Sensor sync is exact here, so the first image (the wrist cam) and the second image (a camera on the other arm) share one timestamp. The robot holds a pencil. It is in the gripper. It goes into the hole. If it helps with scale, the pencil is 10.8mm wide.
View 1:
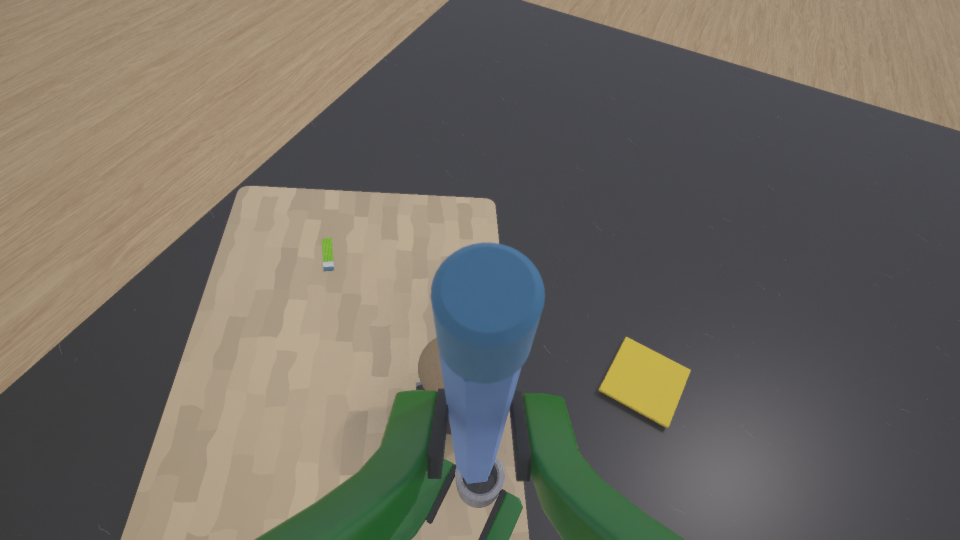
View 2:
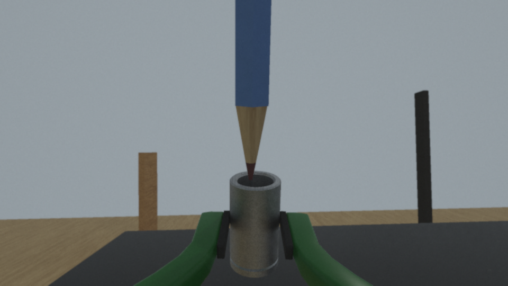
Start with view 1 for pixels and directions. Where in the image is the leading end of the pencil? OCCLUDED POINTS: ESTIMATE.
[474, 474]
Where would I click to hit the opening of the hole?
[479, 474]
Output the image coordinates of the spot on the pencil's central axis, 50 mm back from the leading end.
[476, 450]
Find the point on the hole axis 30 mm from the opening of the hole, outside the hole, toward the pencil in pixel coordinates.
[481, 461]
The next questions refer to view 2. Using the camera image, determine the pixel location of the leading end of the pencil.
[250, 179]
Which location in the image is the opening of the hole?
[255, 179]
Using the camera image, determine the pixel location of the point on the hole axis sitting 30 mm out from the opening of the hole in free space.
[257, 80]
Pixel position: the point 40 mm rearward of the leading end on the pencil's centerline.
[252, 42]
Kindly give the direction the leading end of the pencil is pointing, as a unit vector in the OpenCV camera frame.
[-0.01, 0.97, 0.25]
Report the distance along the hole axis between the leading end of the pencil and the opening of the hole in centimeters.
0.01 cm
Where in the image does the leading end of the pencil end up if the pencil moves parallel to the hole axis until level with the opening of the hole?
[250, 180]
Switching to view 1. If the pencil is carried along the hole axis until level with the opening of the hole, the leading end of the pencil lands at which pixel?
[474, 475]
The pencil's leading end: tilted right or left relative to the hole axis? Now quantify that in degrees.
0.0 deg
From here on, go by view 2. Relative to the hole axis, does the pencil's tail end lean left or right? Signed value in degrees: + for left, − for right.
0.0
